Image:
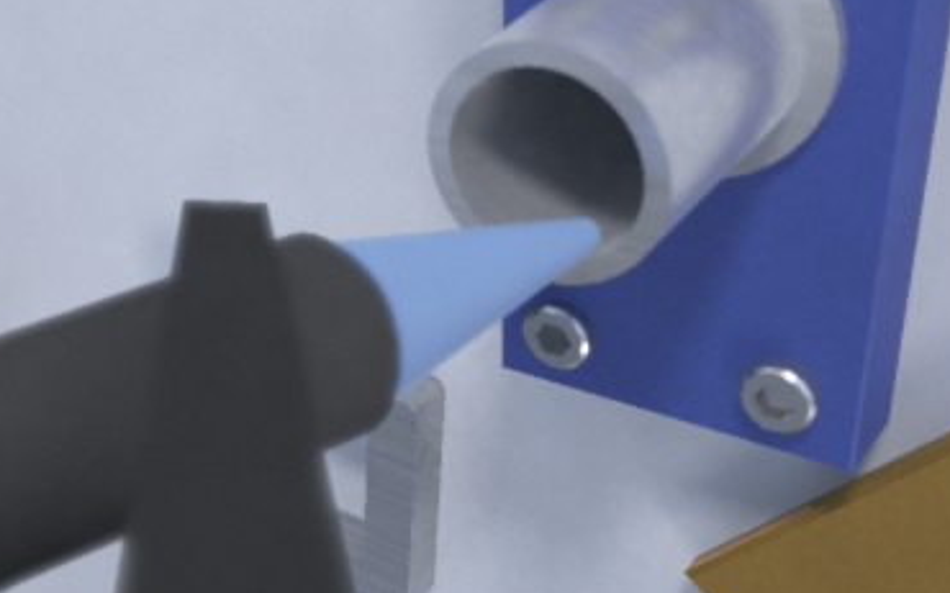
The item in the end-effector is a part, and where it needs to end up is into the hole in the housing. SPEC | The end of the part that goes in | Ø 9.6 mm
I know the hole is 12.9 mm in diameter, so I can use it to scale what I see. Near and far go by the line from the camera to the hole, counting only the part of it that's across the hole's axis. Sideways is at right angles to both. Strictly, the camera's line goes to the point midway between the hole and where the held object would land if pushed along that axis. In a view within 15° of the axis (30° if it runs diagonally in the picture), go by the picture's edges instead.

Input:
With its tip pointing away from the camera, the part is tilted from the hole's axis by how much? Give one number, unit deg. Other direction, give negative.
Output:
-5
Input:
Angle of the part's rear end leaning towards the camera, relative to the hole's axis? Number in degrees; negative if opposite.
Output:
-5
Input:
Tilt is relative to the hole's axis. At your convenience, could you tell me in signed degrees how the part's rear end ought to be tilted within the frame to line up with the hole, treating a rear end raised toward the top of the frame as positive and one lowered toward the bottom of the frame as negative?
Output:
-16°
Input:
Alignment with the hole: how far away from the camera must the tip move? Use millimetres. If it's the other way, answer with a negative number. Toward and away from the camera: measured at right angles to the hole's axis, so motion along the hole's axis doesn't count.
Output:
1.9
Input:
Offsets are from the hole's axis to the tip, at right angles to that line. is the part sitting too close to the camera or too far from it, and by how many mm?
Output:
too close to the camera, 1.9 mm
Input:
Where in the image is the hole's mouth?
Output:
(543,166)
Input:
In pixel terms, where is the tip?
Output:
(586,233)
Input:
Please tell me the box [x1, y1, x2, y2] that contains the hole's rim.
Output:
[449, 66, 644, 260]
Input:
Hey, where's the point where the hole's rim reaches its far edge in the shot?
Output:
(482,223)
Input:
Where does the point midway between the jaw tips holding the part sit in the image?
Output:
(214,351)
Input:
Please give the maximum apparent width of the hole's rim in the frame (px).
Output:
214 px
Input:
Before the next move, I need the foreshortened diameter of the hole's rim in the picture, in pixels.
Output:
174 px
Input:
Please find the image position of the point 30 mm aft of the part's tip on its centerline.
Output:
(171,394)
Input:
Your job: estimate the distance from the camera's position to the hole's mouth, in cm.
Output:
10.7 cm
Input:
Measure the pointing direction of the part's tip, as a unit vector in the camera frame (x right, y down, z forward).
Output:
[0.83, -0.30, 0.47]
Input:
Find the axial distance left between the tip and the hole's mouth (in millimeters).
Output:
3.9 mm
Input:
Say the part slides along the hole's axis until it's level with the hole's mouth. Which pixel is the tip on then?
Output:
(617,205)
